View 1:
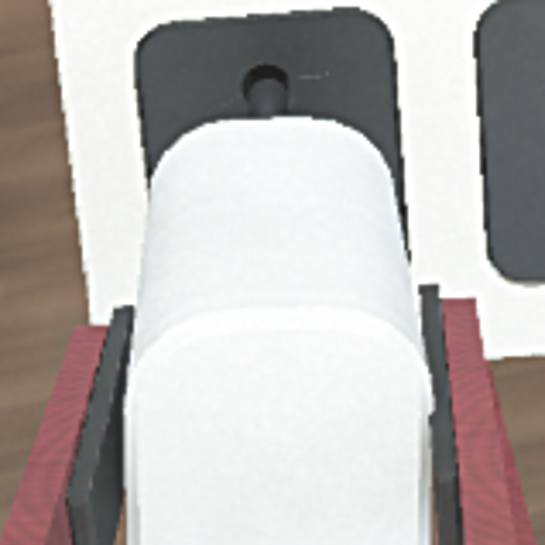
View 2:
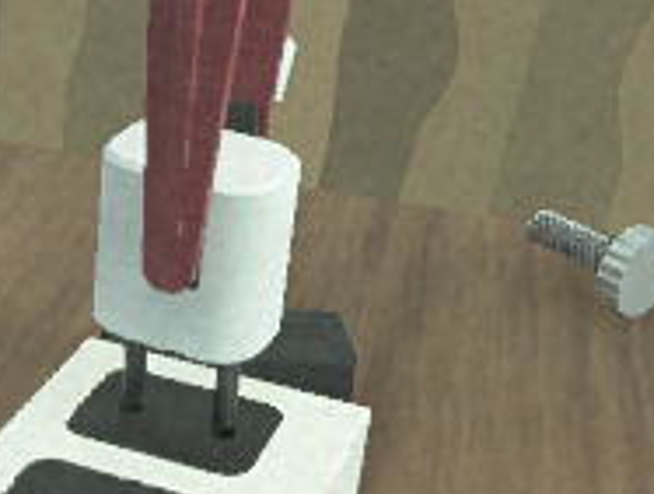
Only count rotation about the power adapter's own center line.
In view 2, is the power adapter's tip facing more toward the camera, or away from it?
Away

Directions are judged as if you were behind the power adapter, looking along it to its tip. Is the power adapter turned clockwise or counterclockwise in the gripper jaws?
Clockwise

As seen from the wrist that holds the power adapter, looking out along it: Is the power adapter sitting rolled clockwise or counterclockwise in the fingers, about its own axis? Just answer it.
Clockwise

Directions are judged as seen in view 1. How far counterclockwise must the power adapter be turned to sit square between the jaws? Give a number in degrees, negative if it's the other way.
6
